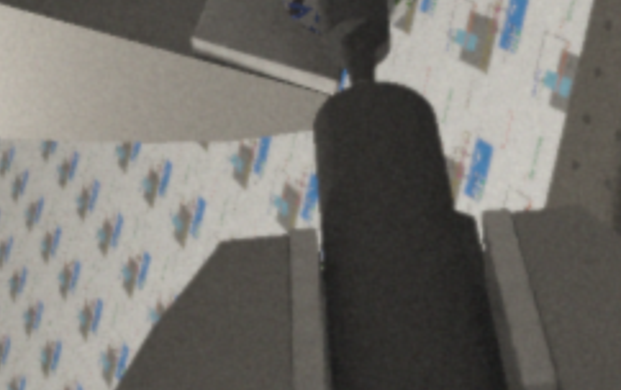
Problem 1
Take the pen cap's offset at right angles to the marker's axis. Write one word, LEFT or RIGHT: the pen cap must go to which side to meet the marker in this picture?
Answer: LEFT
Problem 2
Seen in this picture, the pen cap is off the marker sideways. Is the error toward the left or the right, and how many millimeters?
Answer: Toward the right, 0.6 mm
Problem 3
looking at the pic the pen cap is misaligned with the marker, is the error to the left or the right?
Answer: to the right
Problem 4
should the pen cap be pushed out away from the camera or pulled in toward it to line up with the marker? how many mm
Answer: pushed out away from the camera, 1.5 mm
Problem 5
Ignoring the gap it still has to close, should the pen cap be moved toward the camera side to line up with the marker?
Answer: No
